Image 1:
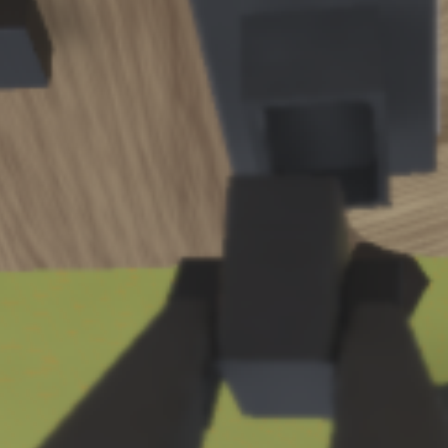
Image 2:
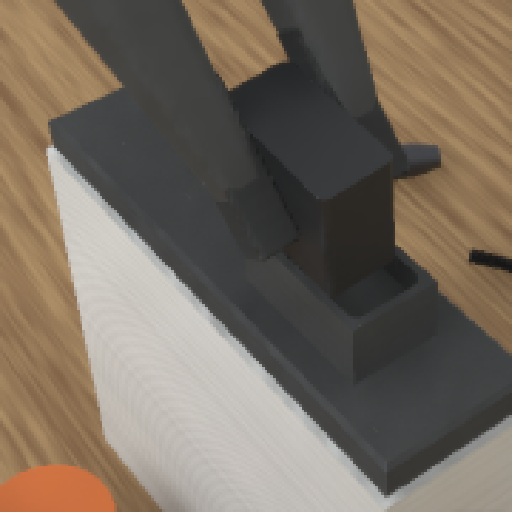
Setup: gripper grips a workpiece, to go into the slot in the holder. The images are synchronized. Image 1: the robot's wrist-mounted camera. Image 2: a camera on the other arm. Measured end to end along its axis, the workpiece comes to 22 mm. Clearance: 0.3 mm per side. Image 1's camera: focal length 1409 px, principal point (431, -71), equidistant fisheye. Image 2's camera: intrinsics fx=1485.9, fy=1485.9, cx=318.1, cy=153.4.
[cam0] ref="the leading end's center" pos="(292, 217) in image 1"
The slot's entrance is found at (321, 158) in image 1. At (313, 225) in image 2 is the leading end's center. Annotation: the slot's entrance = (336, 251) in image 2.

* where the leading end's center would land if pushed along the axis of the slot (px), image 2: (315, 262)
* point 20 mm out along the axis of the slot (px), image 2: (333, 156)

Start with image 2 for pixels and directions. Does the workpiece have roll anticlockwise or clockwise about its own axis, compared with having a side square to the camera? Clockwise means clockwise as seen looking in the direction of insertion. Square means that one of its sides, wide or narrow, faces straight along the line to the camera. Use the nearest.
anticlockwise

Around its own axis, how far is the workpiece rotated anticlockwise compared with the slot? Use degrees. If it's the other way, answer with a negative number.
0.0
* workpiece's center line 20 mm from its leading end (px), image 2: (305, 137)
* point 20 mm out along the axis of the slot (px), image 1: (331, 305)
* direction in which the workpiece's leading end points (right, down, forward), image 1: [0.00, -0.83, 0.56]
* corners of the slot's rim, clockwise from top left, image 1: (255, 107), (372, 99), (380, 202), (277, 210)
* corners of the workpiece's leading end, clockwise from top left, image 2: (231, 196), (297, 156), (400, 255), (331, 300)

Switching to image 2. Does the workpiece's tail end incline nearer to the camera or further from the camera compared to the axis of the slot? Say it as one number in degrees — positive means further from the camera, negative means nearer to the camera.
-6.8

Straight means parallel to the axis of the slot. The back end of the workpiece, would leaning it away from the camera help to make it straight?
Yes

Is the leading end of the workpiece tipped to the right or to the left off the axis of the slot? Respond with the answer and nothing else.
right
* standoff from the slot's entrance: 8.1 mm
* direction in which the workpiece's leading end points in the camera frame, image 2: [0.06, 0.66, 0.75]
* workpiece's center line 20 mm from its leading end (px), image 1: (285, 375)
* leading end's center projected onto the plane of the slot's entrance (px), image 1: (289, 160)
